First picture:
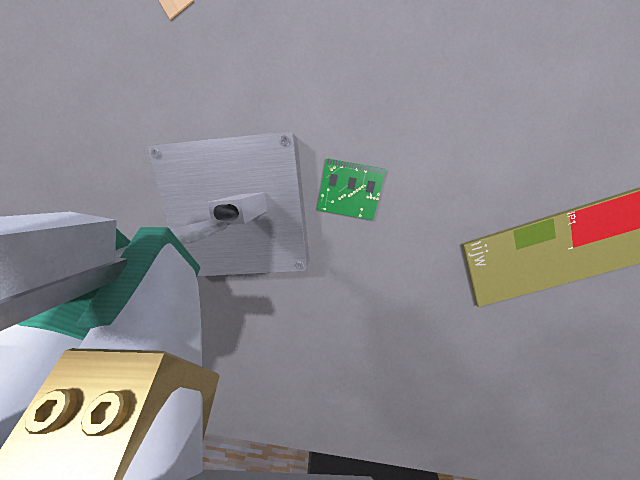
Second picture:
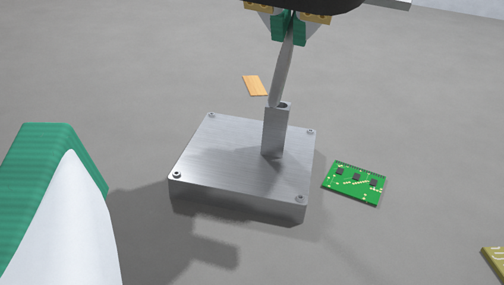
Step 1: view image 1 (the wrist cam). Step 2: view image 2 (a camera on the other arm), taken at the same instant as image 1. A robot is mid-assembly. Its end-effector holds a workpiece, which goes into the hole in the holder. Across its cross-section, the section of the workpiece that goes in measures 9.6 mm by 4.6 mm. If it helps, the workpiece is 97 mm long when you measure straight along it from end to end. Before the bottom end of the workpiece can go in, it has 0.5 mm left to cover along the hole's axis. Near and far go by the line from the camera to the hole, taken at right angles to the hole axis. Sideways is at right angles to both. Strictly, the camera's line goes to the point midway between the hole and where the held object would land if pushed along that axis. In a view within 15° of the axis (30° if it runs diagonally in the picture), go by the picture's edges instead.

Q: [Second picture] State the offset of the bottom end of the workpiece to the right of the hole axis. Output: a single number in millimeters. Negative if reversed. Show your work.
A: Leading end at [272, 106], hole at [278, 104]
Gap along the axis ≈ 0.5 mm
Pushed straight in, it lands at [272, 107]
Its miss has a component of 5.8 px to the left
Scale that way ≈ 1.37 px/mm
Offset = 5.8 / 1.37 = 4.2 mm
So: -4.2
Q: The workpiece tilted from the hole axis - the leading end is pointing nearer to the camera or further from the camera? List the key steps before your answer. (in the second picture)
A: Leading end at [272, 106]
50 mm back along its center line: [289, 39]
If it were straight, that would be at [279, 39]
The difference has a component of 1.8 px further from the camera
At about 0.53 px/mm, that's 1.8 / 0.53 = 3.4 mm
Its tail end leans asin(3.4 / 50) = 4° that way, so its leading end points nearer to the camera
So: nearer
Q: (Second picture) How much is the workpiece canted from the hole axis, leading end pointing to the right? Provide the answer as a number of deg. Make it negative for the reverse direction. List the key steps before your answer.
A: Leading end at [272, 106]
50 mm back along its center line: [289, 39]
If it were straight, that would be at [279, 39]
The difference has a component of 9.6 px to the right
At about 1.53 px/mm, that's 9.6 / 1.53 = 6.3 mm
Its tail end leans asin(6.3 / 50) = 7° that way, so its leading end points to the left
So: -7
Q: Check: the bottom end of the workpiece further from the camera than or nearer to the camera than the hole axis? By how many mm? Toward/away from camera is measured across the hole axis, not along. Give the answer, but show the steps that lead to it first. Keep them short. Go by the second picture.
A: The second picture: leading end at [272, 106], hole at [278, 104]
The first picture: leading end at [220, 223], hole at [226, 212]
Let g be the gap along the axis, d the offset away from the second picture's camera, and s the offset to the right in the second picture
s ≈ -4.2 mm
In the second picture it looks -2.0 mm out along the axis: 0.88 g + 0.48 d = -2.0
In the first picture it looks 4.1 mm across the axis (down is positive): -0.99 d + 0.16 s = 4.1
Solving: g = 0.4 mm, d = -4.8 mm
So: 4.8 mm nearer
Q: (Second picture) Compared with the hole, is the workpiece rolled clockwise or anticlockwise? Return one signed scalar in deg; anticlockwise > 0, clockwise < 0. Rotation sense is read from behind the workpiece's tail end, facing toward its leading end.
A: -16
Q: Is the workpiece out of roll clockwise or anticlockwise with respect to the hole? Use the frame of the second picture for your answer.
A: clockwise
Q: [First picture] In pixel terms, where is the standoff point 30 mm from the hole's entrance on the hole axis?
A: [192, 225]
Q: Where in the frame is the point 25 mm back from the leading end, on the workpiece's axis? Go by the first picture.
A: [198, 230]
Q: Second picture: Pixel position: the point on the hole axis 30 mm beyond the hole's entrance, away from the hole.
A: [283, 66]
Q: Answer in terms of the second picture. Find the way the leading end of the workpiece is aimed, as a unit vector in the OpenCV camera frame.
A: [-0.20, 0.83, 0.52]
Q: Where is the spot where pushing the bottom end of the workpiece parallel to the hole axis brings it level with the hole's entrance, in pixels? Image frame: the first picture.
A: [221, 223]
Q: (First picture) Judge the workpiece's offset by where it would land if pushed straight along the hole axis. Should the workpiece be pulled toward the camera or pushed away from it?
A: pulled
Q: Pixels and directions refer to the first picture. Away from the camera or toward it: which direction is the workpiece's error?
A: Away from the camera.
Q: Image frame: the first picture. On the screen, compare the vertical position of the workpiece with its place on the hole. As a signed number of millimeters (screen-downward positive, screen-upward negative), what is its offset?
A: +4.0 mm
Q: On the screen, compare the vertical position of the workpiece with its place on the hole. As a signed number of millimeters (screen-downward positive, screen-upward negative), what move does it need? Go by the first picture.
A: -4.0 mm
